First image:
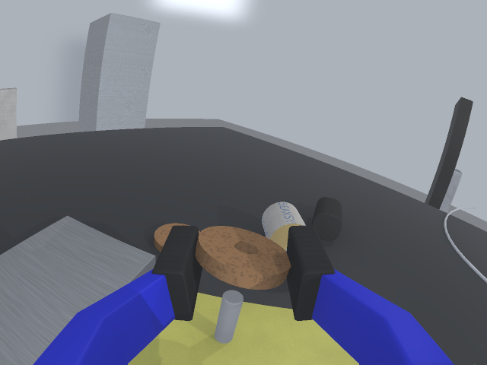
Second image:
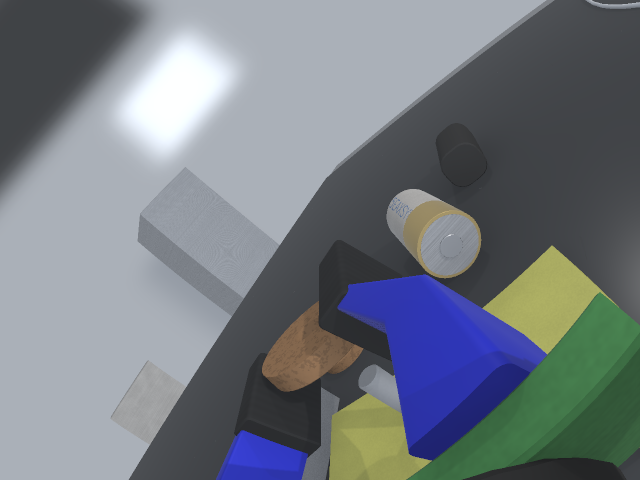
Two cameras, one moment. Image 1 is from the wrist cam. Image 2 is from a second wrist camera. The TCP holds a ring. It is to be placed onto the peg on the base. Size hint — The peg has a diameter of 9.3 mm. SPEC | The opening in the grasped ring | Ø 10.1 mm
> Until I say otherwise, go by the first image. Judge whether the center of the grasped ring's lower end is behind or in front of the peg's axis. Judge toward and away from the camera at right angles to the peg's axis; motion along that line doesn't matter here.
Behind
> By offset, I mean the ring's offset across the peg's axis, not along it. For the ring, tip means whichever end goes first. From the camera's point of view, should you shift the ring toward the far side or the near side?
The near side
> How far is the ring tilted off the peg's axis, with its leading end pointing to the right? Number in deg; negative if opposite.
-5
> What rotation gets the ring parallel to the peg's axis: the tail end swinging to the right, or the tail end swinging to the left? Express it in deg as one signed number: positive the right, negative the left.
-5
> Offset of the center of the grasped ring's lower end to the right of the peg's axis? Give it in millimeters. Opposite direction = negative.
-0.3
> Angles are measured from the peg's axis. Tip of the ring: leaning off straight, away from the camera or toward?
Toward
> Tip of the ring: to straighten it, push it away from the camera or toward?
Away
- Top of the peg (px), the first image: (233, 296)
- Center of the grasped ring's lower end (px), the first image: (241, 261)
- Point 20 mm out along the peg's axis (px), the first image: (241, 261)
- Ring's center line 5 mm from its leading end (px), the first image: (244, 250)
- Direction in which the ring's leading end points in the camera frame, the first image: [-0.29, 0.94, 0.19]
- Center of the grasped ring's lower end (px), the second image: (321, 344)
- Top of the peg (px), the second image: (367, 375)
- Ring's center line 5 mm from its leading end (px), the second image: (310, 333)
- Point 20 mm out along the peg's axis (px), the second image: (320, 344)
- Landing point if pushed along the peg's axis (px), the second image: (366, 374)
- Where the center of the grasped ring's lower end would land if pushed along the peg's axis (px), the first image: (233, 295)
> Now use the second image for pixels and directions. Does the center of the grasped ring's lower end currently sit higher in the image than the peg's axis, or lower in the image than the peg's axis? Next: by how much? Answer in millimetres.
Higher, 0.2 mm
